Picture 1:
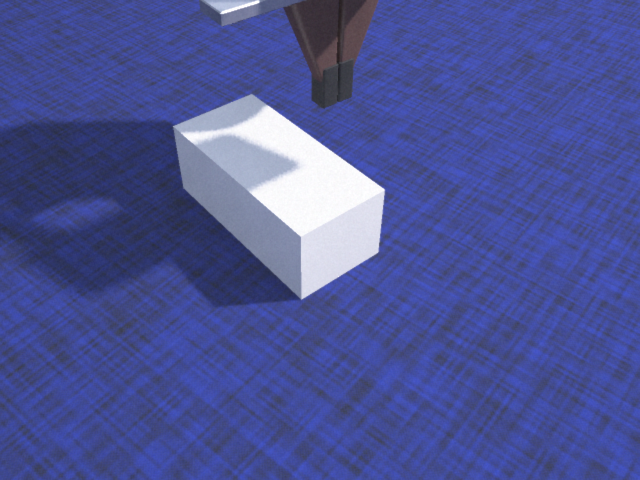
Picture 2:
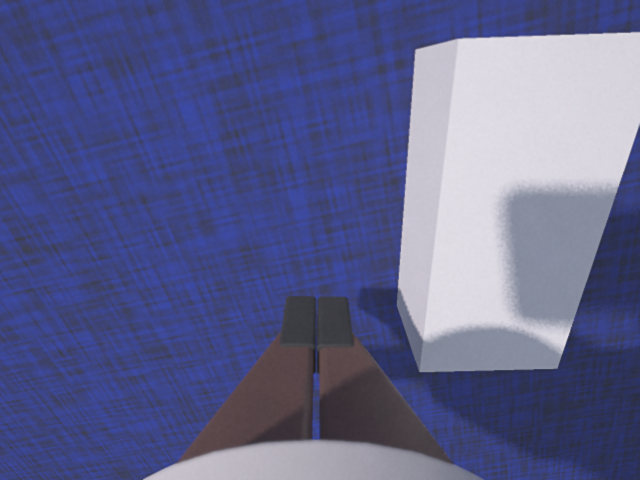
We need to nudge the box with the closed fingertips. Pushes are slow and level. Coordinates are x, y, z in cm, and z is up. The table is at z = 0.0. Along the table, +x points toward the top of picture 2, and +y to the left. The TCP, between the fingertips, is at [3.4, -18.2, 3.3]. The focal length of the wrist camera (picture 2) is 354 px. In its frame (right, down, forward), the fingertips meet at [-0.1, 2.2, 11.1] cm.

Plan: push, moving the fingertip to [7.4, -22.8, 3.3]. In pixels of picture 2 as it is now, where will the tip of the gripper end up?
[490, 182]

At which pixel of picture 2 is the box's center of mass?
[488, 213]

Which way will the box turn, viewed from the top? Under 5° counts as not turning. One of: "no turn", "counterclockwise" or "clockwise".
clockwise

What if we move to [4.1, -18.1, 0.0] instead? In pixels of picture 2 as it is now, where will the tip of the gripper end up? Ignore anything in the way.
[314, 243]
